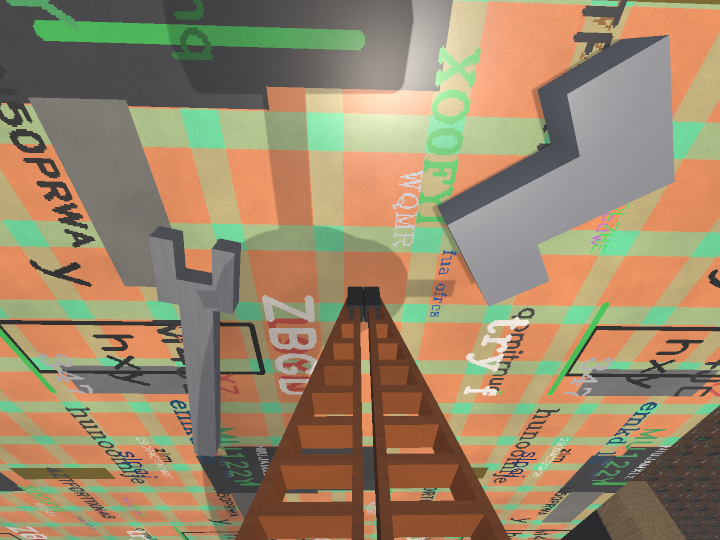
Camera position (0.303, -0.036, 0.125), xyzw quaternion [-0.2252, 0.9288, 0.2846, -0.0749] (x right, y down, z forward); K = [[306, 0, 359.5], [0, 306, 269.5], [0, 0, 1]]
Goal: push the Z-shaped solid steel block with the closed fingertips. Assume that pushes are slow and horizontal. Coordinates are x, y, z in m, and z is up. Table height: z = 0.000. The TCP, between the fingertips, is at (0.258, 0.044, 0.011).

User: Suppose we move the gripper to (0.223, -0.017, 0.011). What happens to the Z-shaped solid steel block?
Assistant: It slides along with almost no turn.
